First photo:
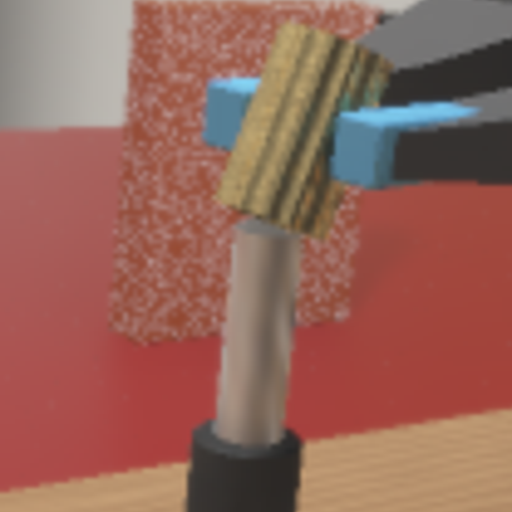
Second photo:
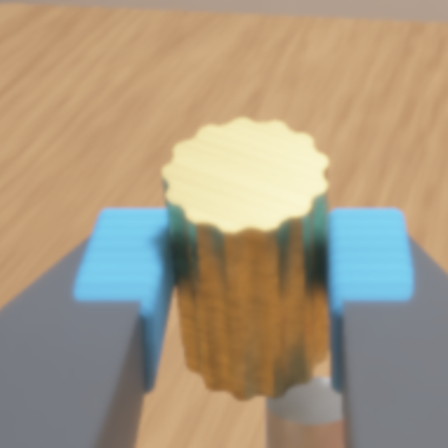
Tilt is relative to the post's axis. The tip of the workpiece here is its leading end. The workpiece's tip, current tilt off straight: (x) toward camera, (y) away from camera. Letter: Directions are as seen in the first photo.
x

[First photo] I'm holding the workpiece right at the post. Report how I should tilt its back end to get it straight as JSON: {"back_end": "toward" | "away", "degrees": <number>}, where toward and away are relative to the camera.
{"back_end": "toward", "degrees": 16}

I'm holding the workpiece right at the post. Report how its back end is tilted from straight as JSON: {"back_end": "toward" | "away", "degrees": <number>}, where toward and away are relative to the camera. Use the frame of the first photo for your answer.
{"back_end": "away", "degrees": 16}

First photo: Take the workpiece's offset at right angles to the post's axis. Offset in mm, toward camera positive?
8.1 mm

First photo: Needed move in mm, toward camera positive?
-8.1 mm

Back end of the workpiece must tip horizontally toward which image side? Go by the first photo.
Left

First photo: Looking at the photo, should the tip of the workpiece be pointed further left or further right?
It should be pointed further right.

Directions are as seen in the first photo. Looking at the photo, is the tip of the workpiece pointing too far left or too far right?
It's pointing too far left.
